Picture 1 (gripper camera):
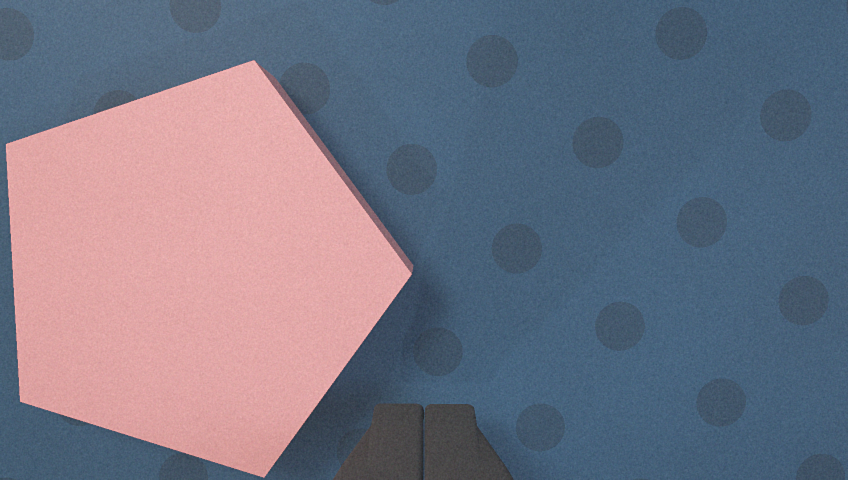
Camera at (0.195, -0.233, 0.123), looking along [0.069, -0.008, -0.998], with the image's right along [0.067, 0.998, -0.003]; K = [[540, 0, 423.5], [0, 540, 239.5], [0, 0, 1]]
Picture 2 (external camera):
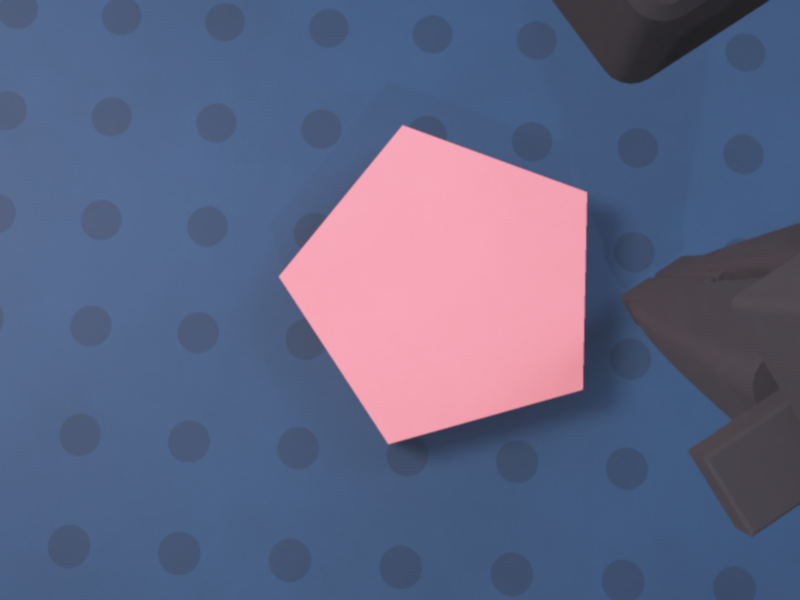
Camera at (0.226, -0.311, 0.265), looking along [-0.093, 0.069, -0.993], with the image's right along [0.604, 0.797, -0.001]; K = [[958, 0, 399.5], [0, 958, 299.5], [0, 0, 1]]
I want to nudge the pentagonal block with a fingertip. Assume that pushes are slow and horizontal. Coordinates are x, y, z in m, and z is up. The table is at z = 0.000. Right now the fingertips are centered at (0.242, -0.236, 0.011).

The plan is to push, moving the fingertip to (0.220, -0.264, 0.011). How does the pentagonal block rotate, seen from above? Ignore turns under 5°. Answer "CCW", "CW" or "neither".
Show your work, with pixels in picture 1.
The push goes from (424, 423) to (288, 330).
In picture 1, it goes mostly left.
The center of mass is at (206, 270). Projected to the push's height, it's at (199, 272).
The push's line passes through the center of mass.
Pushing left, through the center of mass, slides it with almost no turn.
Answer: neither
